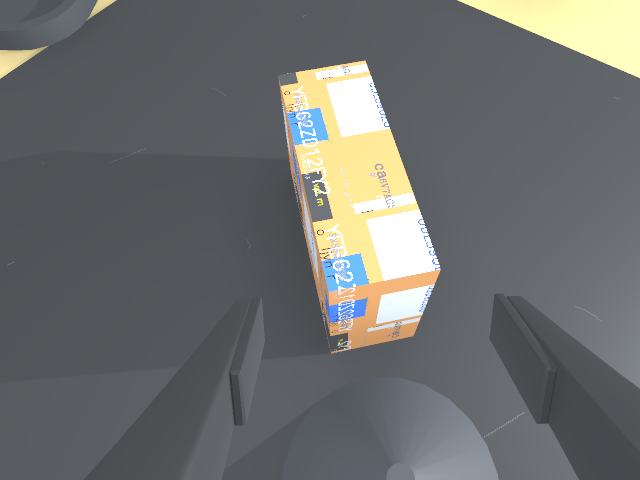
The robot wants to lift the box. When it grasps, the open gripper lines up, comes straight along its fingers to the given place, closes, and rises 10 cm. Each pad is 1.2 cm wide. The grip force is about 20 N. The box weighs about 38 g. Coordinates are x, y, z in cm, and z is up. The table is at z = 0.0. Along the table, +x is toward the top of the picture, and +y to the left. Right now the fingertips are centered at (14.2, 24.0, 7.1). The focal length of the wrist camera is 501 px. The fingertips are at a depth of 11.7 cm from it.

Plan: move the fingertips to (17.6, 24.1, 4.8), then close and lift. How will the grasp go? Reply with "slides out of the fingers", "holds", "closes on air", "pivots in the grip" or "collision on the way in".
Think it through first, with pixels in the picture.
Open fingertips: (279, 241) and (452, 238)
Their height above the table: 4.8 cm
Way in: clear.
The fingers overlap it by 2.2 cm from their tips.
Width at the pads: 3.5 cm
Once gripped, the pads press on it head-on.
Weight: about 38 g
Center of mass: (347, 209)
The pads can hold that.
Answer: holds
